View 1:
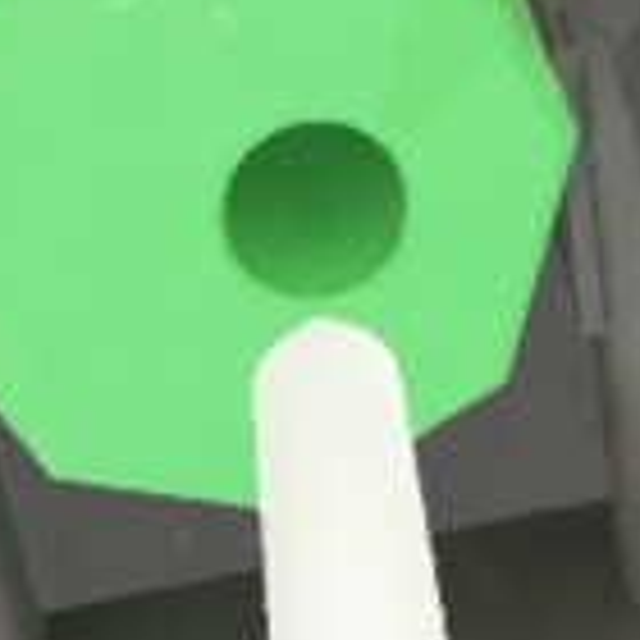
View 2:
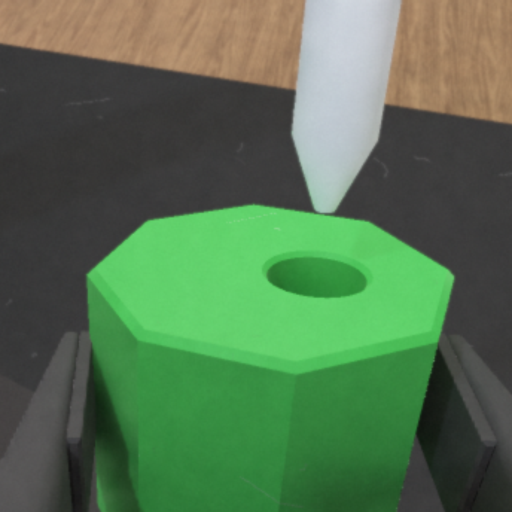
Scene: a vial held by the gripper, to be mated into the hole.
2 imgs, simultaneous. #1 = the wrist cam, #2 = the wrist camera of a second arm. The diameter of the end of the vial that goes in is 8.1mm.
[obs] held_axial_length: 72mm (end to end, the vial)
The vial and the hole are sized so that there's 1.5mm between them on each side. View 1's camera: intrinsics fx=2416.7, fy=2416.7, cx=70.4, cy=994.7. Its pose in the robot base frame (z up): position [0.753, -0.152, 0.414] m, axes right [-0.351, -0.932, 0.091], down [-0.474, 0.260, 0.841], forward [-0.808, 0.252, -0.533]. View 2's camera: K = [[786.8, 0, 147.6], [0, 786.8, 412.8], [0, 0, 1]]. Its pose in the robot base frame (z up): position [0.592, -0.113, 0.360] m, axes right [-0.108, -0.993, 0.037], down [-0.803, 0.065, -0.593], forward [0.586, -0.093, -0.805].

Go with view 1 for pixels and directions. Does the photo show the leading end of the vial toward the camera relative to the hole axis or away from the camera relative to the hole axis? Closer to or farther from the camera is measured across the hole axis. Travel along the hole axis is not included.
away
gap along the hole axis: 8.5 mm
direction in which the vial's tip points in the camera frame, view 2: [0.00, 0.82, 0.58]
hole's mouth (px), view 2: (316,272)
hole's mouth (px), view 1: (315,215)
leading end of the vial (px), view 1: (319,334)
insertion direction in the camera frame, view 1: [0.02, -0.65, 0.76]
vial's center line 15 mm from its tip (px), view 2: (346,48)
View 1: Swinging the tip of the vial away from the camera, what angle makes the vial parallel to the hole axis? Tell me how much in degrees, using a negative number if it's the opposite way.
0
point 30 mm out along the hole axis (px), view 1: (346,458)
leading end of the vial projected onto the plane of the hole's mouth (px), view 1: (311,271)
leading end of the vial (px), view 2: (324,209)
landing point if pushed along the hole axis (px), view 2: (314,286)
